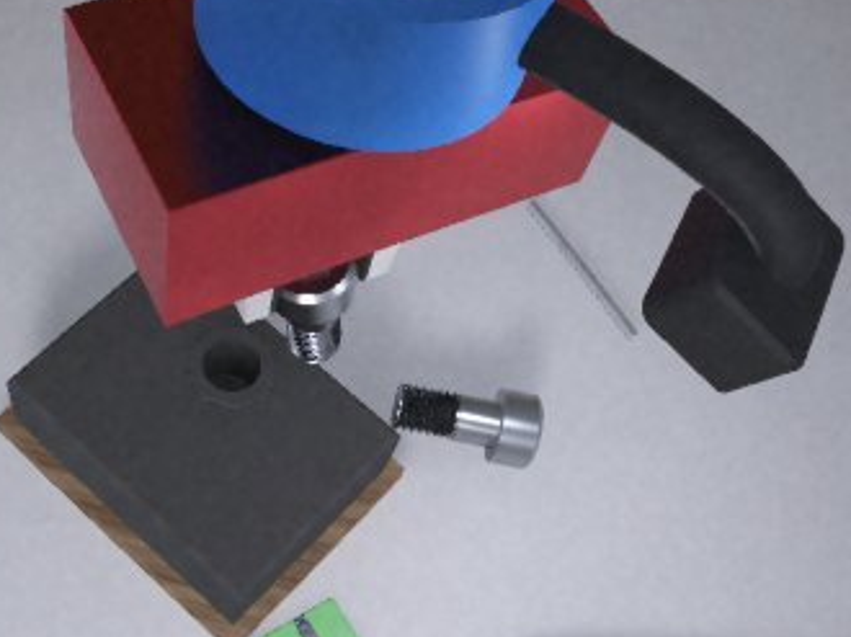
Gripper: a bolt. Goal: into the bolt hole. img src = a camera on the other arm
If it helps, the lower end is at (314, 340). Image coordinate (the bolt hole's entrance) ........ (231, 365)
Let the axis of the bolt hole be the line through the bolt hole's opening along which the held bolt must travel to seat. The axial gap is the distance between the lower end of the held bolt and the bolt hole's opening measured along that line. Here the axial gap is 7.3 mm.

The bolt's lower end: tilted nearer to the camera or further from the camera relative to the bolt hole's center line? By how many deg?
Further, 3°
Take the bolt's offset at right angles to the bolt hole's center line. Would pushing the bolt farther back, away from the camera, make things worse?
Yes
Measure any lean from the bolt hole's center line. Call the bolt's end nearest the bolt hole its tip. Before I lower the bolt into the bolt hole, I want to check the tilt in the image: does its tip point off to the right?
Yes
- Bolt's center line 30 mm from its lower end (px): (311, 290)
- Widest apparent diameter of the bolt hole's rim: 59 px
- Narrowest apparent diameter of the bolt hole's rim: 52 px
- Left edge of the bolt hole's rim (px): (202, 359)
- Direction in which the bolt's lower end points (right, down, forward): [0.13, 0.38, 0.91]
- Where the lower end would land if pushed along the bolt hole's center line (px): (311, 352)
